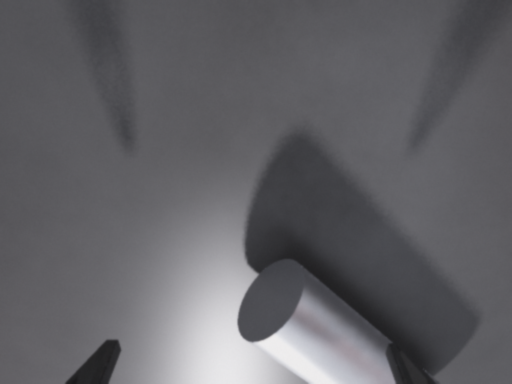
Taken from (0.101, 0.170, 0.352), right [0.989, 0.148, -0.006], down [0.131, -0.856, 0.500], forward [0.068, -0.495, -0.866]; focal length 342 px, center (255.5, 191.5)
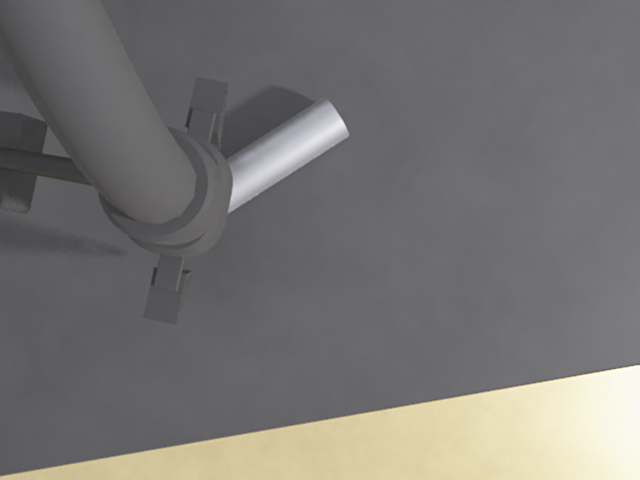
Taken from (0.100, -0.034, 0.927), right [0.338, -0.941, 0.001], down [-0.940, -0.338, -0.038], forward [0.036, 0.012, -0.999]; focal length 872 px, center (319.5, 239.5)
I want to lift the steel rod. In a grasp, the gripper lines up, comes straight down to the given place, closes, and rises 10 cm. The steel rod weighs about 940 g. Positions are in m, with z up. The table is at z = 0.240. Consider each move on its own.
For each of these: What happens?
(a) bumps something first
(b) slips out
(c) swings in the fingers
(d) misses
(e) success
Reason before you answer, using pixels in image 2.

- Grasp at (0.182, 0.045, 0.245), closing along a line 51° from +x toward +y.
Open fingertips: (229, 90) and (290, 190)
Their height above the table: 0.005 m
Way in: clear.
The fingers overlap it by 0.030 m from their tips.
Width at the pads: 0.035 m
Once gripped, the pads press on it head-on.
Weight: about 940 g
Center of mass: (269, 159), 0.002 m horizontally from the middle of where it's gripped
The pads can hold that.
Answer: e

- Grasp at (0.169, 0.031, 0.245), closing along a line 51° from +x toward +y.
Open fingertips: (240, 111) and (302, 212)
Their height above the table: 0.005 m
Way in: clear.
The fingers overlap it by 0.031 m from their tips.
Width at the pads: 0.035 m
Once gripped, the pads press on it head-on.
Weight: about 940 g
Center of mass: (269, 159), 0.001 m horizontally from the middle of where it's gripped
The pads can hold that.
Answer: e

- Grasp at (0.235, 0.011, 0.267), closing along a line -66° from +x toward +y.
Open fingertips: (263, 90) and (384, 81)
Their height above the table: 0.027 m
Way in: clear.
Between the pads: nothing. They close 0.007 m to the side of it.
Answer: d
